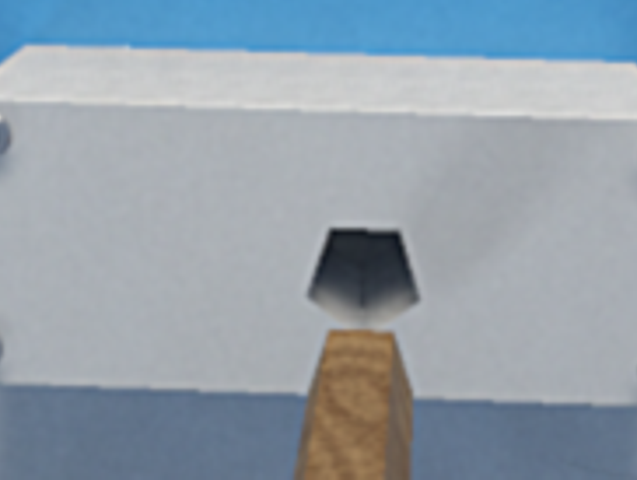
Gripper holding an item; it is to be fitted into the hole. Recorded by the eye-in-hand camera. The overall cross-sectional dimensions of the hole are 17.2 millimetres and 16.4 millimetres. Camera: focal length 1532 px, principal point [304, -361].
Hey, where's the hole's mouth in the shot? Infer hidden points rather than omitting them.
[363, 279]
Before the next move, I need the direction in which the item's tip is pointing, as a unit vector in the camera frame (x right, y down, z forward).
[0.09, 0.01, 1.00]
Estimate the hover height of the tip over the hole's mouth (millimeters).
13
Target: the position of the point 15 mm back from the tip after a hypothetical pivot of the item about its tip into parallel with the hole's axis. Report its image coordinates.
[362, 415]
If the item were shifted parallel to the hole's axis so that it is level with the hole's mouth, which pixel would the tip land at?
[360, 339]
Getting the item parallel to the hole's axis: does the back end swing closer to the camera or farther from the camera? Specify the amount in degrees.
6° closer
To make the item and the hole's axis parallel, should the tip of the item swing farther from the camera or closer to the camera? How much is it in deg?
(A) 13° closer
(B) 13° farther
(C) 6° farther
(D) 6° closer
C
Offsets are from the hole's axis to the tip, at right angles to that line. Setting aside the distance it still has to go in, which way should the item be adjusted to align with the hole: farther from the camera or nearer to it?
Nearer
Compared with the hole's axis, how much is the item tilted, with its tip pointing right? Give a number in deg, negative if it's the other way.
4
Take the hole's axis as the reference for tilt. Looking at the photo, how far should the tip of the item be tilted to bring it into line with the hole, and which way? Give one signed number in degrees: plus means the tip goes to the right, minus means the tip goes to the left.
-4°
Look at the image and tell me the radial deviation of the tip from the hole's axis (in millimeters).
9
